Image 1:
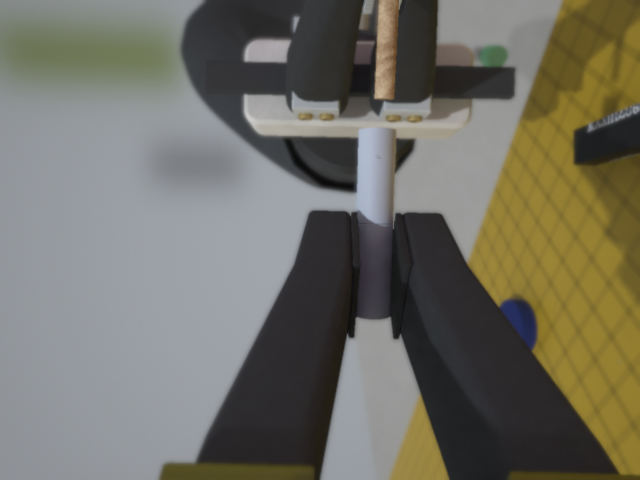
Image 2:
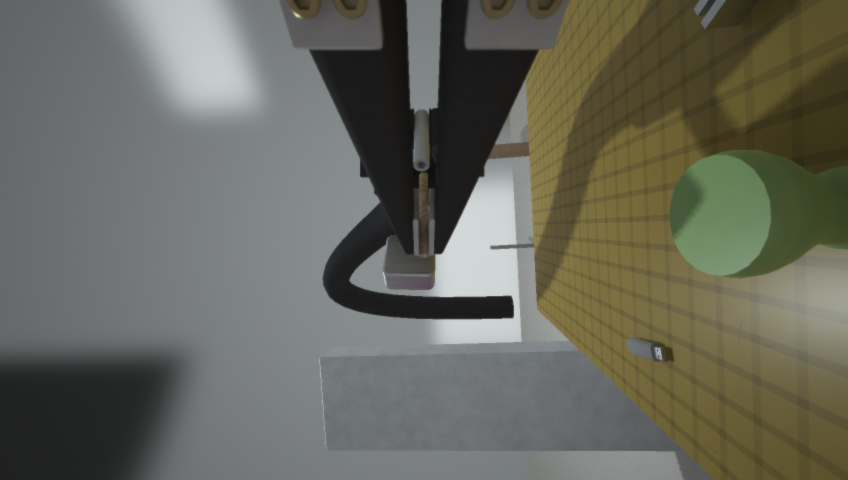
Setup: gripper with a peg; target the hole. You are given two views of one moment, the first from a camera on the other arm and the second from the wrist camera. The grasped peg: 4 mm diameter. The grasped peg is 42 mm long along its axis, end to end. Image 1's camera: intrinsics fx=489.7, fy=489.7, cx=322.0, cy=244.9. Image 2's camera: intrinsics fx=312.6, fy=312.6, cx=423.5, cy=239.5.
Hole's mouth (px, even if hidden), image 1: (377, 130)
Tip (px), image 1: (384, 98)
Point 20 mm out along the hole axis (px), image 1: (380, 32)
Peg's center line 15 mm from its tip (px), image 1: (387, 21)
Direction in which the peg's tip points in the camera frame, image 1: [-0.02, 0.97, 0.23]
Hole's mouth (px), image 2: (421, 165)
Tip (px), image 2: (423, 174)
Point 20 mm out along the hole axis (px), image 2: (421, 196)
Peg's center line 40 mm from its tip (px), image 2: (424, 252)
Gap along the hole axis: 7 mm
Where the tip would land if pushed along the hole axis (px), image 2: (423, 165)
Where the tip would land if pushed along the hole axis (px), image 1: (383, 130)

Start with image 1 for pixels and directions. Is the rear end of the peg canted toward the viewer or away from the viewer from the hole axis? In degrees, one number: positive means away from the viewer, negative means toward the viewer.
-8.1

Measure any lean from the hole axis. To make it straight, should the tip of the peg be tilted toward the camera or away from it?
The tip should be tilted 8.1° toward the camera.

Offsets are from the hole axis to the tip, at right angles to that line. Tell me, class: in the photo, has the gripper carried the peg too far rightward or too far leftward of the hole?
It has carried it too far rightward.

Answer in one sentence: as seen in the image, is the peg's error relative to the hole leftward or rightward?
Its error is rightward.

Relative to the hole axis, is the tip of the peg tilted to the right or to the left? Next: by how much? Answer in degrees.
Left, 0.9 degrees
